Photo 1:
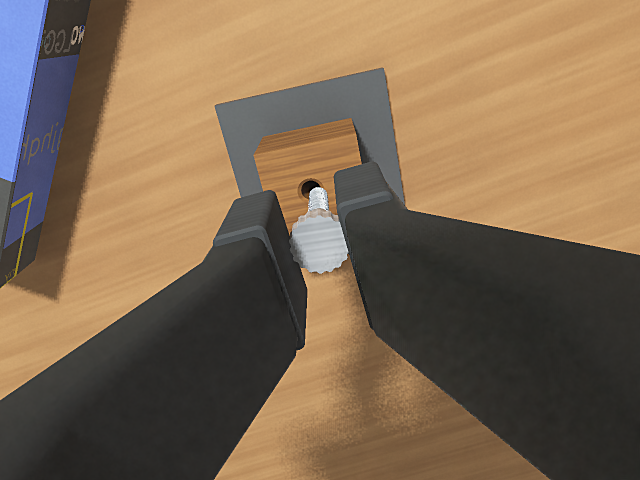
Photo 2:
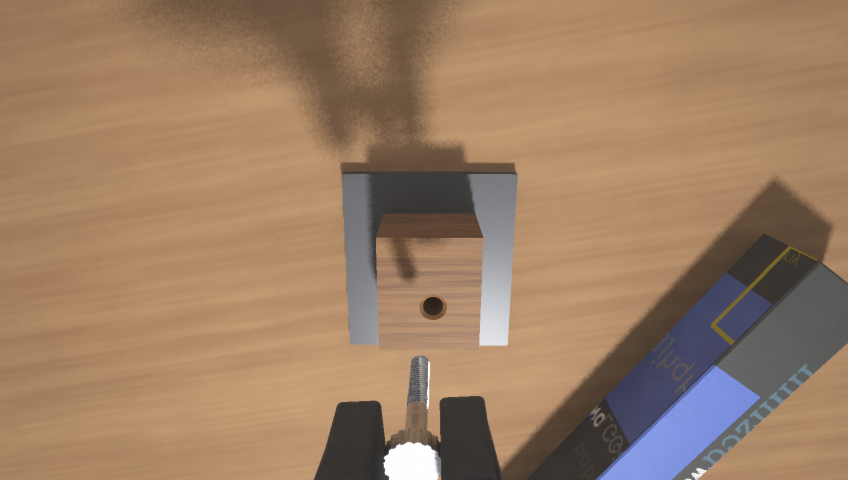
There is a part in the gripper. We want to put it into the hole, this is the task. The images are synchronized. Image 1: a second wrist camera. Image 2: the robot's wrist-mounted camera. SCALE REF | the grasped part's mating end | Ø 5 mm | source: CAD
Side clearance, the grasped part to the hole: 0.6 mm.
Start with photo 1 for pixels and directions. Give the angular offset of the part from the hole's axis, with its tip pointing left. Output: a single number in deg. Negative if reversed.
1

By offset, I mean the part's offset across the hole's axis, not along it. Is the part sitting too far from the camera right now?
No

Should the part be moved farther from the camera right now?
Yes

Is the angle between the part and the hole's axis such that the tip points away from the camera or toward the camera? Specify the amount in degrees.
away, 3 deg

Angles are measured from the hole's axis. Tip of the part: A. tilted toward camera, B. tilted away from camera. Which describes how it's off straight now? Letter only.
B
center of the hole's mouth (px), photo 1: [311, 191]
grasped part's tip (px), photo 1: [318, 196]
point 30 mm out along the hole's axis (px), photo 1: [308, 229]
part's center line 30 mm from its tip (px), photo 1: [319, 236]
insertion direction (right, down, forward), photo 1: [0.00, -0.40, 0.92]
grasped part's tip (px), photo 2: [420, 362]
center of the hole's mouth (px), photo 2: [433, 307]
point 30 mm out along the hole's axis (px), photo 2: [434, 362]
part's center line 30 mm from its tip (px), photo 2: [414, 448]
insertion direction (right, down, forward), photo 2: [0.01, -0.32, 0.95]
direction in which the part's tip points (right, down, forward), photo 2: [0.03, -0.36, 0.93]
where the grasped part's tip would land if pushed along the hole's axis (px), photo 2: [421, 323]
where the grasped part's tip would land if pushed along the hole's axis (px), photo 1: [318, 172]
